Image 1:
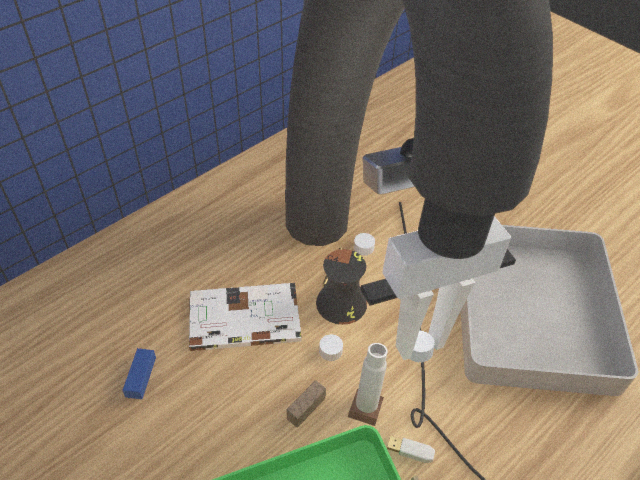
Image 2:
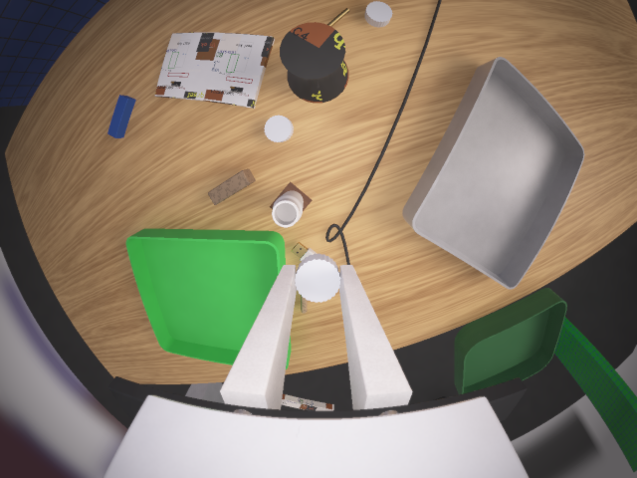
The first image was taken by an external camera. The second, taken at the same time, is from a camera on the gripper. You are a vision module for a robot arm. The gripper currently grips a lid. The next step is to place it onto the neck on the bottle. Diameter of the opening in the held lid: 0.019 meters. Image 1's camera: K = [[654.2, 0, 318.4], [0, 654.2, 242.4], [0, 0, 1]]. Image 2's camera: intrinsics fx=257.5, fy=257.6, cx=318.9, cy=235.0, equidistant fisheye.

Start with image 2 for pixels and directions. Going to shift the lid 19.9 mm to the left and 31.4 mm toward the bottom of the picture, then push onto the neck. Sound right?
Not yet. That move goes the wrong way. Swing the lid's tail end 3° to the right and 3° toward the bottom of the picture, pivoting on its leading end. Move the lid 19.9 mm to the left and 31.4 mm toward the top of the picture. Then push it straight on.
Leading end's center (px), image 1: [418, 351]
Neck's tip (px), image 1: [377, 350]
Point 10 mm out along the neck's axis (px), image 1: [379, 342]
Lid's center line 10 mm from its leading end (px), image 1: [419, 343]
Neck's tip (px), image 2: [285, 214]
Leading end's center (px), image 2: [317, 273]
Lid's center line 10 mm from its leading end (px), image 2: [317, 279]
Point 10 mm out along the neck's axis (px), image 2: [284, 216]
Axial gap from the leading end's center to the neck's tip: 26.2 mm
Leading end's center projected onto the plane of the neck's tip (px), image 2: [316, 259]
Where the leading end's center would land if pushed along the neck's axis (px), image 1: [413, 370]
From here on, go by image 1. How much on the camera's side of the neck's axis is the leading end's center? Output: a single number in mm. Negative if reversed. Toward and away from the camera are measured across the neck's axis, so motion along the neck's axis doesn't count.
12.9
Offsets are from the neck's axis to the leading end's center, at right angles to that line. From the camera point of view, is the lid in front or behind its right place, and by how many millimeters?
In front, 12.9 mm
